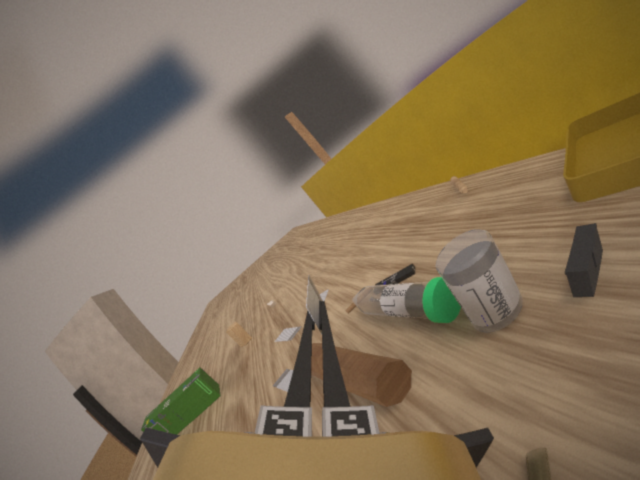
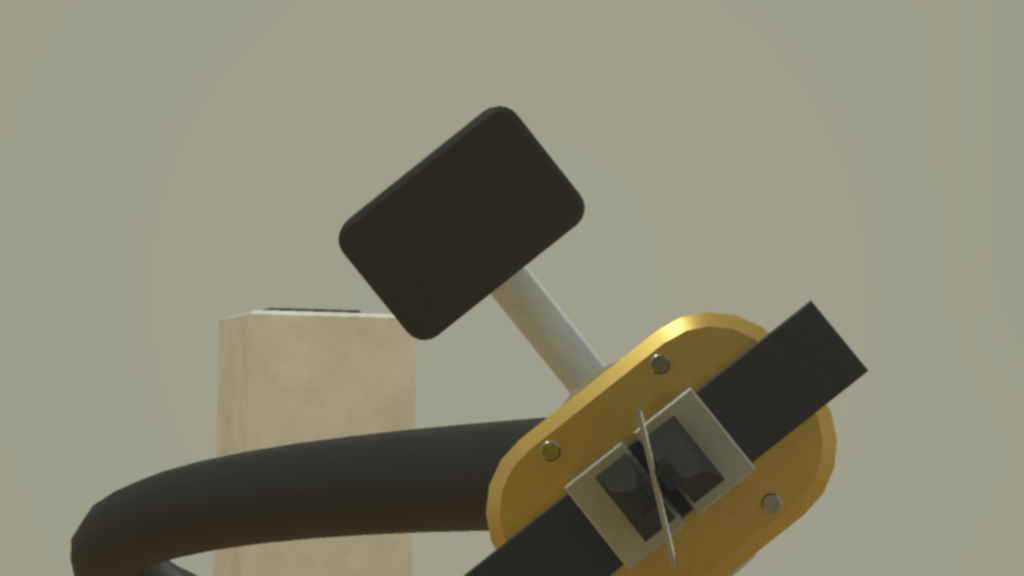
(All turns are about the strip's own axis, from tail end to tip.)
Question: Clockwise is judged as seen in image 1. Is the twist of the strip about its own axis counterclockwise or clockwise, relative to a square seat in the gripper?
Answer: counterclockwise
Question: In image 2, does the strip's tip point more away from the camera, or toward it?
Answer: toward
